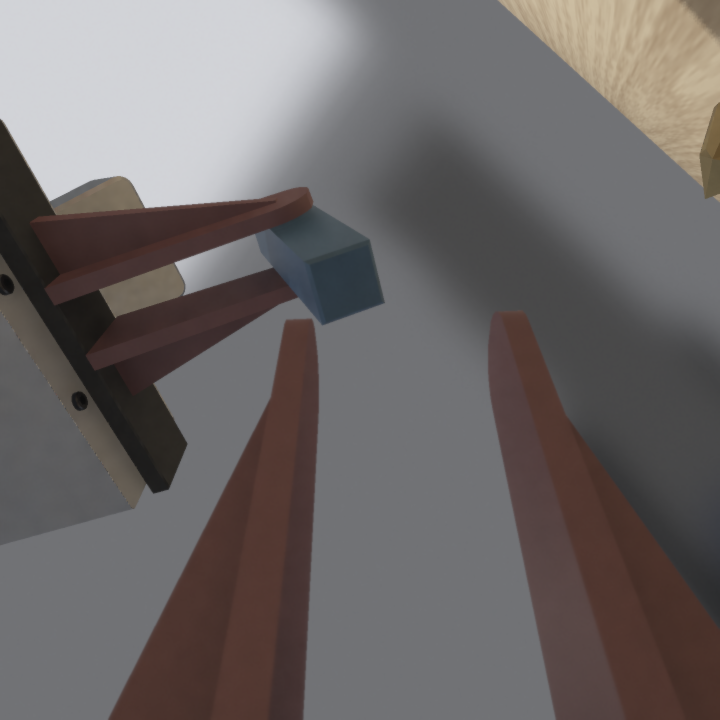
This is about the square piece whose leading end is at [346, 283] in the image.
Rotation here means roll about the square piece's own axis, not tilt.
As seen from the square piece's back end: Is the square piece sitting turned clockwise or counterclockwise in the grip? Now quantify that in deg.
Counterclockwise, 6°
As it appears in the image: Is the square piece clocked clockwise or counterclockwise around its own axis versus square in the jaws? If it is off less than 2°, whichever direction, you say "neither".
Clockwise
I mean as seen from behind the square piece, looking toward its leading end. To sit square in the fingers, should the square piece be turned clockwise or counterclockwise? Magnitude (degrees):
Clockwise, 6°
